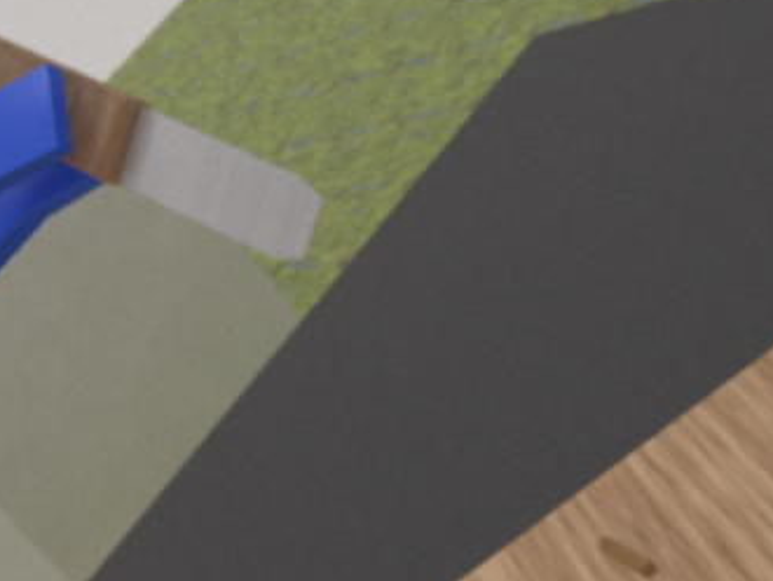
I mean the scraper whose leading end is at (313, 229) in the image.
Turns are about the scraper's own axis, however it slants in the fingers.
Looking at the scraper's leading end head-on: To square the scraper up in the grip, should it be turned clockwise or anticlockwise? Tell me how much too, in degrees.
Clockwise, 8.5°
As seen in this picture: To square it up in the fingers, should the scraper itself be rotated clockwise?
Yes
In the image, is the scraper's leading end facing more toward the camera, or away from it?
Toward
